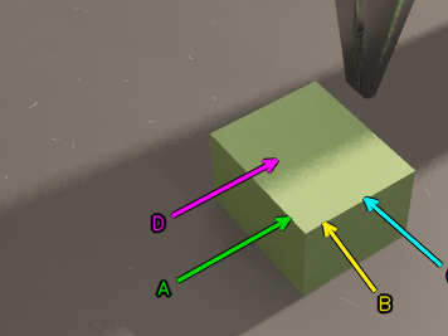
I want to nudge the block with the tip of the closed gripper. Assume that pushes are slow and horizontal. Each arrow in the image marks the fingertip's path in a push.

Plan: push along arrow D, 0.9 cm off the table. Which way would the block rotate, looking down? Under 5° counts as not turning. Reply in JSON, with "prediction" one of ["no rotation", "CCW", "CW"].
{"prediction": "CW"}
